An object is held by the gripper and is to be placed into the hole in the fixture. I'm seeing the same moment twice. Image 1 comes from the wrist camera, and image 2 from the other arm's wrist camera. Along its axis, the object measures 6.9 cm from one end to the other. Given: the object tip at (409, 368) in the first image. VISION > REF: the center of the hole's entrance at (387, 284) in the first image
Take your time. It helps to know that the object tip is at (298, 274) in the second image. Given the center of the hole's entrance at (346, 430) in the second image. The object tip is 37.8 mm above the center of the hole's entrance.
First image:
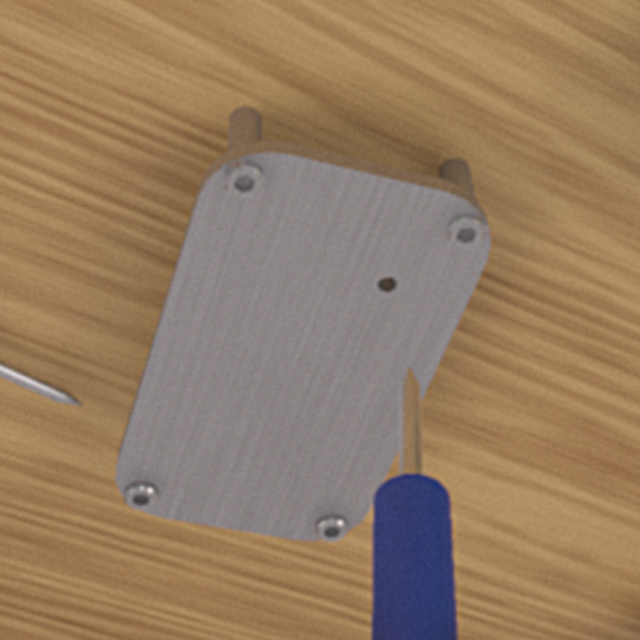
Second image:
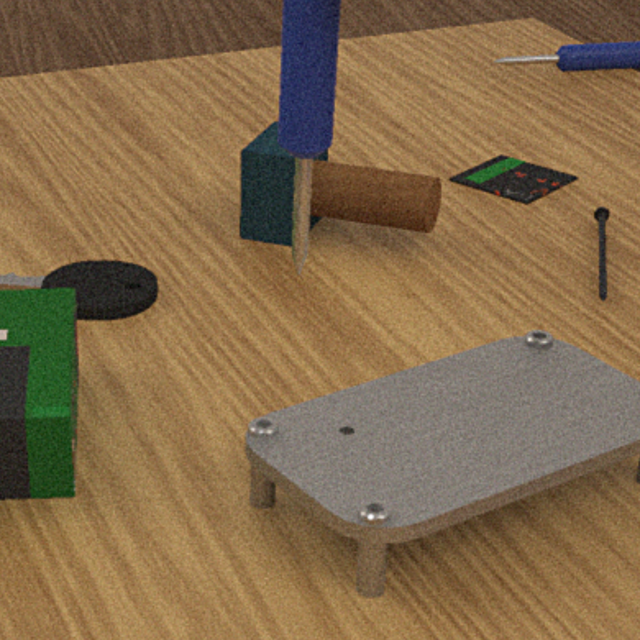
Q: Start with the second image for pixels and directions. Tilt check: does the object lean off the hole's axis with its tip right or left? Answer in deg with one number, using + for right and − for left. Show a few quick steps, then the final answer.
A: Tip at (298, 274)
30 mm back along its center line: (306, 106)
If it were straight, that would be at (303, 100)
The difference has a component of 4.1 px right
At about 6.36 px/mm, that's 4.1 / 6.36 = 0.6 mm
Its rear end leans asin(0.6 / 30) = 1° that way, so its tip points left
Answer: -1

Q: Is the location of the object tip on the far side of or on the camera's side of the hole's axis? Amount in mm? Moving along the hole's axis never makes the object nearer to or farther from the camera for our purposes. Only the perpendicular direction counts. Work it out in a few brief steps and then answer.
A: The second image: tip at (298, 274), hole at (346, 430)
The first image: tip at (409, 368), hole at (387, 284)
Let g be the gap along the axis, d the offset away from the second image's camera, and s the offset to the right in the second image
s ≈ -9.6 mm
In the second image it looks 25.9 mm out along the axis: 0.87 g + 0.5 d + 0.01 s = 25.9
In the first image it looks 1.5 mm across the axis (right is positive): 0.5 d - 0.87 s = 1.5
Solving: g = 37.8 mm, d = -13.7 mm
Answer: 13.7 mm to the camera's side

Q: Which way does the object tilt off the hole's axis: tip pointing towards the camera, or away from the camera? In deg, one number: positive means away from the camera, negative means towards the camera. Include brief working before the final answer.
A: If it were straight, the object would be seen about 66° from end-on
It's seen about 60° from end-on
Its rear end leans 66 - 60 = 6° towards the camera, so its tip points away from the camera
Answer: +6

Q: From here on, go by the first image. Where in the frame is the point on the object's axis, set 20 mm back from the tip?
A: (411, 476)

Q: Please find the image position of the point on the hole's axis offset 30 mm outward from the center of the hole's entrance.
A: (402, 419)

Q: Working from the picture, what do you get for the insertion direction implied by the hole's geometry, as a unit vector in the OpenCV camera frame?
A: [-0.07, -0.62, 0.78]

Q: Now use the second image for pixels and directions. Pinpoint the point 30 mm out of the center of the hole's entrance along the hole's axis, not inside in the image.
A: (353, 284)

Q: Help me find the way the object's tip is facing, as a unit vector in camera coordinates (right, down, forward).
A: [-0.02, 0.80, 0.61]

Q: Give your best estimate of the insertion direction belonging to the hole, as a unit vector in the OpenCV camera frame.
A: [0.00, 0.85, 0.53]

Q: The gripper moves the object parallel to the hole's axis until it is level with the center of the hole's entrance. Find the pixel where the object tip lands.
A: (293, 466)

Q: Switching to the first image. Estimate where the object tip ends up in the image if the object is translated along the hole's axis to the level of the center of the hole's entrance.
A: (387, 196)

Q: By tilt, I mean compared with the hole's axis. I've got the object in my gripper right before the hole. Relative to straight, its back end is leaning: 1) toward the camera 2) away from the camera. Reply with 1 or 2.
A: 1

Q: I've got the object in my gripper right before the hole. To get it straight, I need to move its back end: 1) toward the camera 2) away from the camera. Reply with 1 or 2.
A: 2
